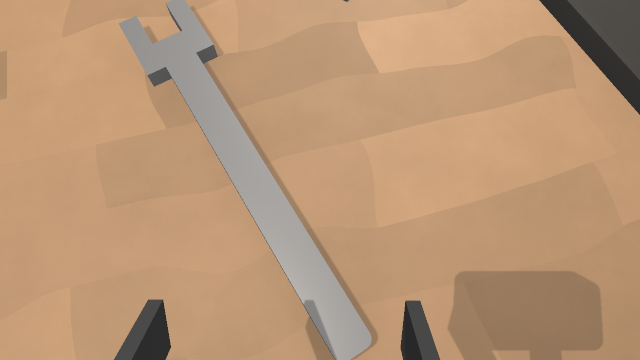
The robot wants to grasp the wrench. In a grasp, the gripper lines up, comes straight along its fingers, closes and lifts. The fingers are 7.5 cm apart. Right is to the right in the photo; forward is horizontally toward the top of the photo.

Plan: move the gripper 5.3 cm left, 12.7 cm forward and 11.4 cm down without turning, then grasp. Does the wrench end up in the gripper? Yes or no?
No
